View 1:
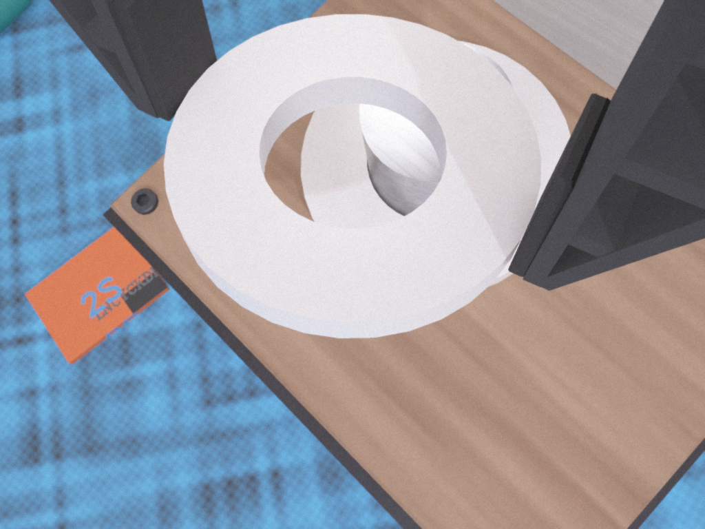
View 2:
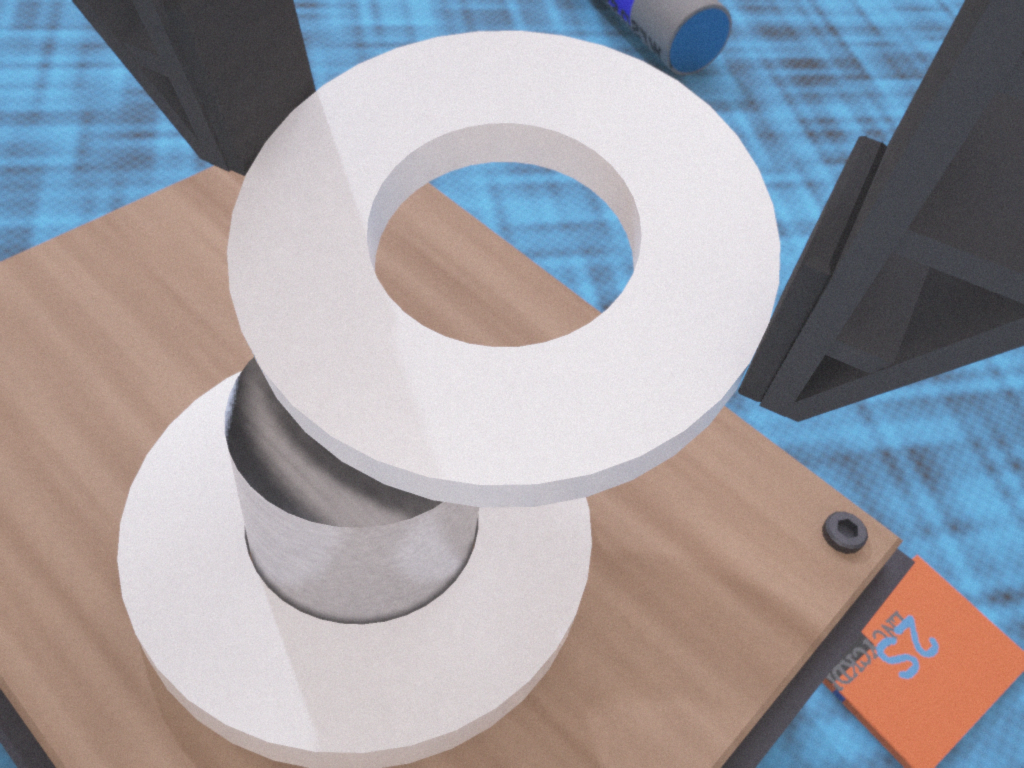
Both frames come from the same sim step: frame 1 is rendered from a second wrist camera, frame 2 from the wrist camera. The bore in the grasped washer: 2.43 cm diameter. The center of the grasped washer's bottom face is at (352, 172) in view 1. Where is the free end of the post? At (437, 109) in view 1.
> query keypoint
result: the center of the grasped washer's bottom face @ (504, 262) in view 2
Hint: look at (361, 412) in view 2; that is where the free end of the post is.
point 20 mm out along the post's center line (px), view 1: (441, 28)
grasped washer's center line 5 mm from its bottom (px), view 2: (504, 230)
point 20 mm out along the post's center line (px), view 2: (357, 247)
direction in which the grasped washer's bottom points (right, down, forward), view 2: [-0.01, 0.45, 0.89]
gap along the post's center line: 7.4 mm
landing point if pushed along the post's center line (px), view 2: (496, 316)
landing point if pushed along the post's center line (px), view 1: (357, 192)
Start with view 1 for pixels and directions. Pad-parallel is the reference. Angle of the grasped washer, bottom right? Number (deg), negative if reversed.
0
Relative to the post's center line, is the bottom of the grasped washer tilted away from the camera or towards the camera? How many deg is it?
towards, 12°
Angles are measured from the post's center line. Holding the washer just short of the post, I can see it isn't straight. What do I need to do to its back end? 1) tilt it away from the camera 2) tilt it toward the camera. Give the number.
2
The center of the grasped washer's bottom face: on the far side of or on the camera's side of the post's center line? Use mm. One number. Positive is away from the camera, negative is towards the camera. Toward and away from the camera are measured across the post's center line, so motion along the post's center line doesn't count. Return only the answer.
-12.4
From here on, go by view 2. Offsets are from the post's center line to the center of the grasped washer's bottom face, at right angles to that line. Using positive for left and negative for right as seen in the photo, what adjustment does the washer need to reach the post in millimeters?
+12.1 mm
